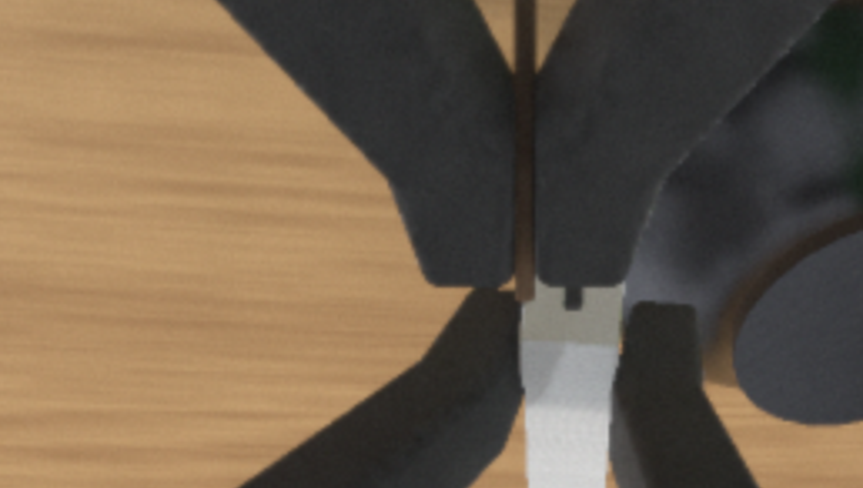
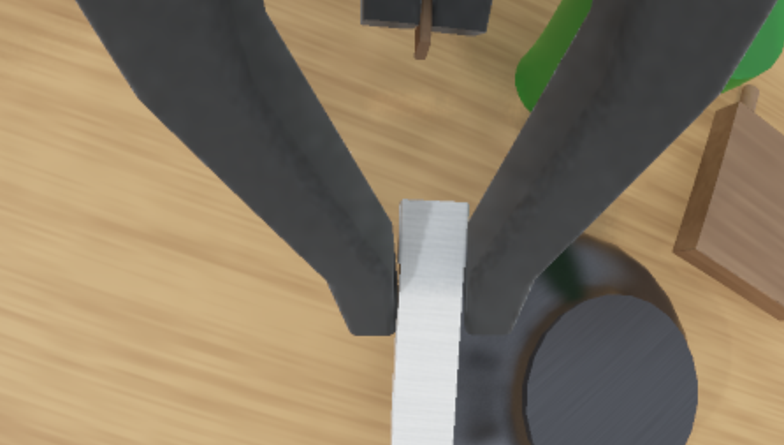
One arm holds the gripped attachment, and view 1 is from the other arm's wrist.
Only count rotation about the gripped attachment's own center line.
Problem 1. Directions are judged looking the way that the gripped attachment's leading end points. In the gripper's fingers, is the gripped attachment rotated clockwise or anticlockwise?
Clockwise
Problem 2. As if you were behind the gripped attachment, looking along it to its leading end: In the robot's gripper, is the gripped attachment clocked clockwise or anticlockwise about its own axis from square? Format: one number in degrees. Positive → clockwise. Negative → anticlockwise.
3.4
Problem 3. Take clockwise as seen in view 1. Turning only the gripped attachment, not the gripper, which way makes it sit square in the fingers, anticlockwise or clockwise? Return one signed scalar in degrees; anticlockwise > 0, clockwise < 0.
-3.4
